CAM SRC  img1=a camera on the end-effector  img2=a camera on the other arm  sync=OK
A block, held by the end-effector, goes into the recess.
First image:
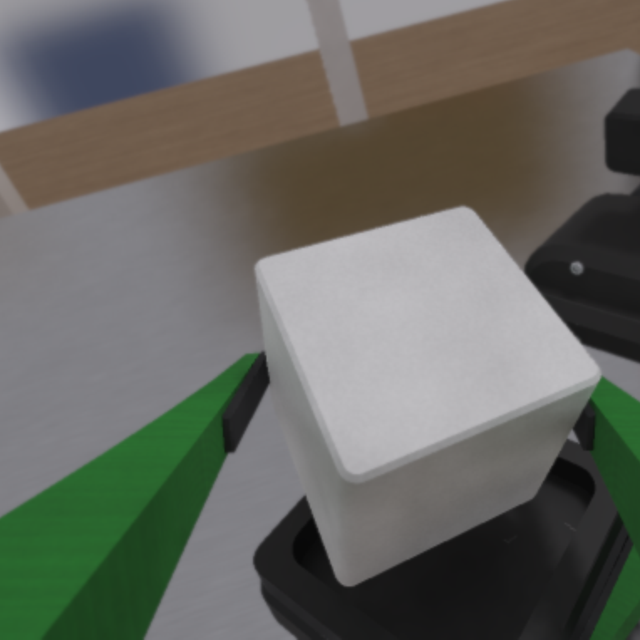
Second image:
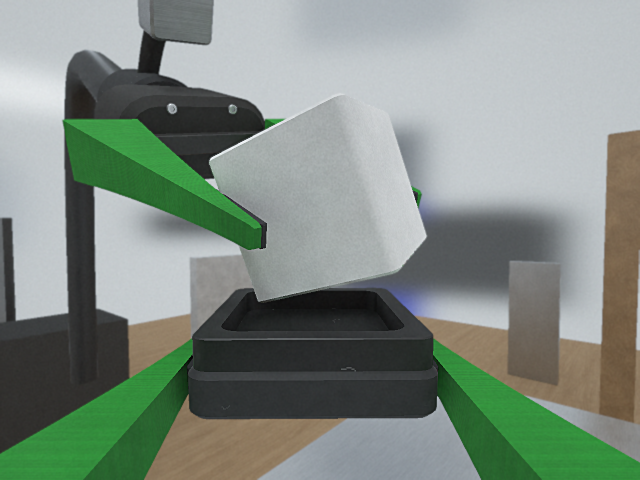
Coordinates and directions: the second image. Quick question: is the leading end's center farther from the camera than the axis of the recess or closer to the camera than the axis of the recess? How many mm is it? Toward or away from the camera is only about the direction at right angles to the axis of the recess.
2 mm closer
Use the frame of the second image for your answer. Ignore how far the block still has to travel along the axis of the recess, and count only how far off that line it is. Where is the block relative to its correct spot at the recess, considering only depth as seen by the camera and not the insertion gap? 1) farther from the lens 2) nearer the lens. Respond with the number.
2
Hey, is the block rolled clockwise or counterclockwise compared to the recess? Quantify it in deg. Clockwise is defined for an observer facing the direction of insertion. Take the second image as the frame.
28° clockwise
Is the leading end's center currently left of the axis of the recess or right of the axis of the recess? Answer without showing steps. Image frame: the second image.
right
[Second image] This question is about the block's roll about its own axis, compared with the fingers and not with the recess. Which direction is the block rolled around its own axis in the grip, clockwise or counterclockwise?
counterclockwise
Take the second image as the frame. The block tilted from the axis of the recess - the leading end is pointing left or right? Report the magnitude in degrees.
19° right
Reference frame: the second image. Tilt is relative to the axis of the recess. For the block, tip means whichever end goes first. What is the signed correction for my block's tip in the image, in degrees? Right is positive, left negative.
-19°
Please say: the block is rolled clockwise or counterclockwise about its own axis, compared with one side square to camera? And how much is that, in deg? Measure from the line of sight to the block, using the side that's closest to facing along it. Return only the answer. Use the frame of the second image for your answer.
24° clockwise
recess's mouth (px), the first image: (444, 513)
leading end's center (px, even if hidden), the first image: (399, 443)
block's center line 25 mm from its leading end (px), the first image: (408, 388)
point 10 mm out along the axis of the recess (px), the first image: (438, 488)
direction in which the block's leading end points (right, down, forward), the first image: [-0.09, 0.71, 0.70]
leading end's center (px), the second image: (348, 268)
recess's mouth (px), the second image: (312, 306)
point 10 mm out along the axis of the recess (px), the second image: (312, 280)
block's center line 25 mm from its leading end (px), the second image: (326, 203)
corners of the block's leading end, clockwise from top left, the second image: (259, 303), (319, 266), (425, 238), (396, 273)
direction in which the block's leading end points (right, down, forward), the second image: [0.32, 0.94, 0.07]
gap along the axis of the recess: 15 mm
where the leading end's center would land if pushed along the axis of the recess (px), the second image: (348, 308)
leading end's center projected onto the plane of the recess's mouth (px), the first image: (409, 480)
